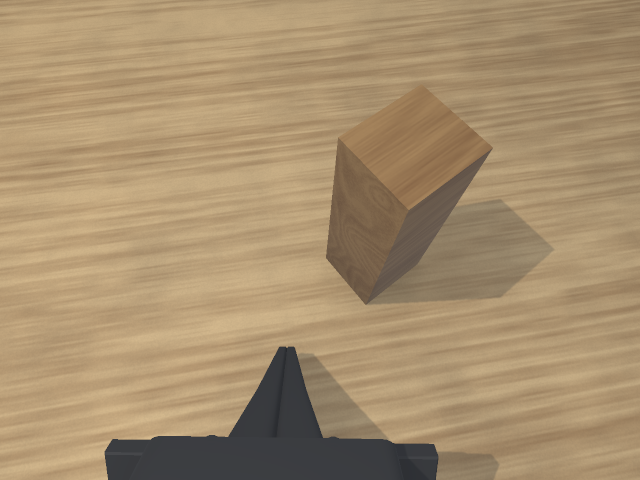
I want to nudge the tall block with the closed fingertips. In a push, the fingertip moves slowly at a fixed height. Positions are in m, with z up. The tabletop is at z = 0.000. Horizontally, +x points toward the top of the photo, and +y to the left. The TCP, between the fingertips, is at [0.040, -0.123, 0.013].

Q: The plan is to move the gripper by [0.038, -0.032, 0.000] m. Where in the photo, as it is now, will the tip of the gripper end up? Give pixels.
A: [358, 270]

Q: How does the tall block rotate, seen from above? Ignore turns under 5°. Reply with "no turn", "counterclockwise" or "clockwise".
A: no turn

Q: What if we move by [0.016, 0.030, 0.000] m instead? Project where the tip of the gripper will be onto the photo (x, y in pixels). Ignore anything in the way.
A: [219, 315]

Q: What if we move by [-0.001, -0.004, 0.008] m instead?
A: [294, 351]

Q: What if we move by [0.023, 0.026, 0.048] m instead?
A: [207, 262]
